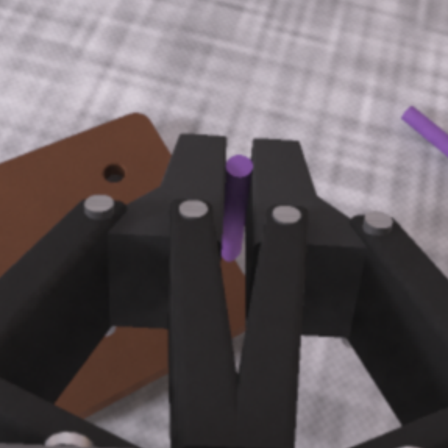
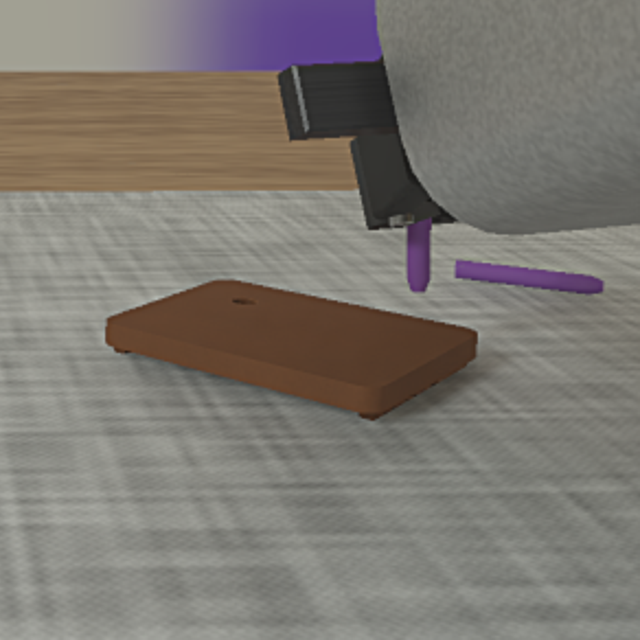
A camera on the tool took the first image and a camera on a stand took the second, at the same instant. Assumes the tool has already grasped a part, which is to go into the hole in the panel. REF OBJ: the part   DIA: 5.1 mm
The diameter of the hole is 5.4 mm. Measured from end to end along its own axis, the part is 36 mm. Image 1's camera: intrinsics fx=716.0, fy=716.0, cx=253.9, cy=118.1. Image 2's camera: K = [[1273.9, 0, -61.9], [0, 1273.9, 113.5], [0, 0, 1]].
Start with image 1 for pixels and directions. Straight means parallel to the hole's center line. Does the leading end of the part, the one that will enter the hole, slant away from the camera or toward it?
toward
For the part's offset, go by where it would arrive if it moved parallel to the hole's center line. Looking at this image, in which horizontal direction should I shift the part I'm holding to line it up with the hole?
To the left.
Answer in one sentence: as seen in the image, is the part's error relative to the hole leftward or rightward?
Its error is rightward.
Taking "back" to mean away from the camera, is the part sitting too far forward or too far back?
too far forward
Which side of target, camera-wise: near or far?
Near.
